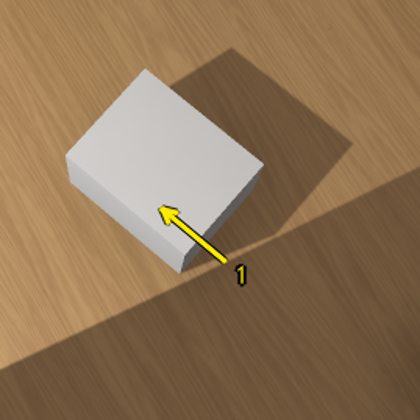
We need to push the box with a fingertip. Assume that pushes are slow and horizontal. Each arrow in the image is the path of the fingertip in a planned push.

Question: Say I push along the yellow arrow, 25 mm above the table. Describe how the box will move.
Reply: It slides, and turns clockwise by about 10° (seen from above).
